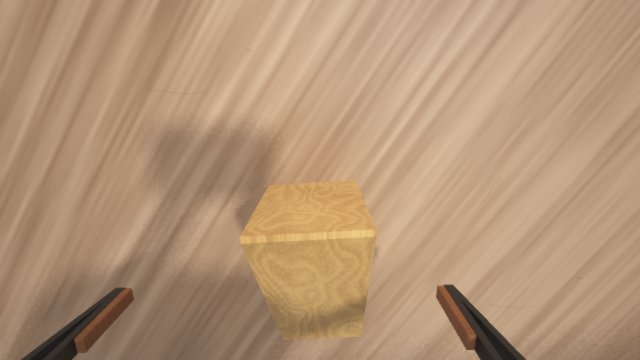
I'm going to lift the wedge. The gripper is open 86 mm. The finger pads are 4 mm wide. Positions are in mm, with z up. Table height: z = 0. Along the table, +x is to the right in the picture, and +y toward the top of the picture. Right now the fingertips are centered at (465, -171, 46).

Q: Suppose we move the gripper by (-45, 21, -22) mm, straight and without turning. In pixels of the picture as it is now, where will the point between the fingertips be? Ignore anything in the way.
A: (155, 197)

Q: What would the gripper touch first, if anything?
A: The wedge
